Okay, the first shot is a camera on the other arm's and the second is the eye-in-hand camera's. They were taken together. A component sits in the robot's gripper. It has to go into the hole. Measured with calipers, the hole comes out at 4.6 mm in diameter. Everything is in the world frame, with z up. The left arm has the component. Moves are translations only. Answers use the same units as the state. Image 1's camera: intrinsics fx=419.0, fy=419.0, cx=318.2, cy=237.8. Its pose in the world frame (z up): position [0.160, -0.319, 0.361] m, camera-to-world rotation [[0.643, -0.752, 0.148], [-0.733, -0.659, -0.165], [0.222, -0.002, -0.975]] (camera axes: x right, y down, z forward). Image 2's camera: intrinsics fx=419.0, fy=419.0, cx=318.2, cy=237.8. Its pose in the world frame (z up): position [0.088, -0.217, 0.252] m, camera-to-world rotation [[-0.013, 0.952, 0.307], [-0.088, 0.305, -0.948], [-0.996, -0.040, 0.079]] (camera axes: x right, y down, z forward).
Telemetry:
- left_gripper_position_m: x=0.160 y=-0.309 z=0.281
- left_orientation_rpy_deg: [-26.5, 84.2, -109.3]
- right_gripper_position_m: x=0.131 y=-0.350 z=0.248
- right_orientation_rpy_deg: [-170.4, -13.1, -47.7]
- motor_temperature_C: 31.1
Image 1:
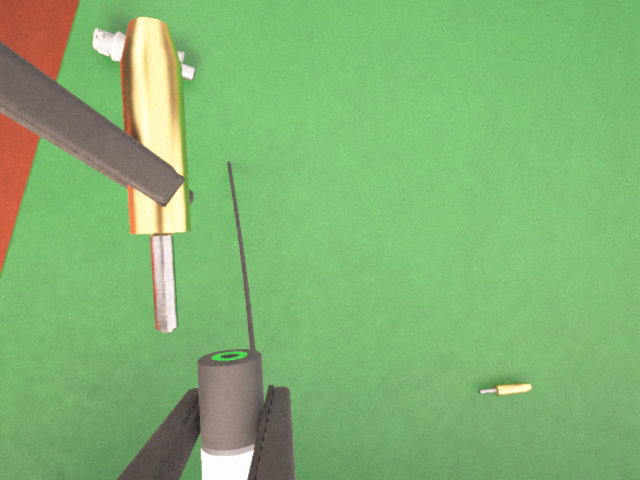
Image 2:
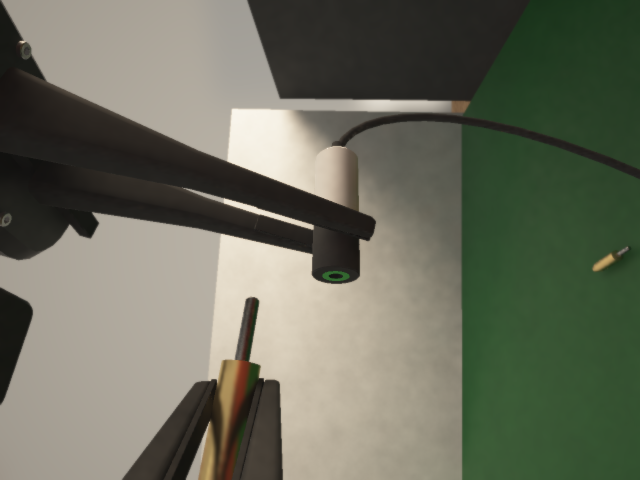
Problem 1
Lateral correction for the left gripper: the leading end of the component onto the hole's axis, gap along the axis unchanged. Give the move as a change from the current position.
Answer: x=0.007 y=-0.009 z=-0.023
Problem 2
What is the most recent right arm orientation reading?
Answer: [-170.4, -13.1, -47.7]
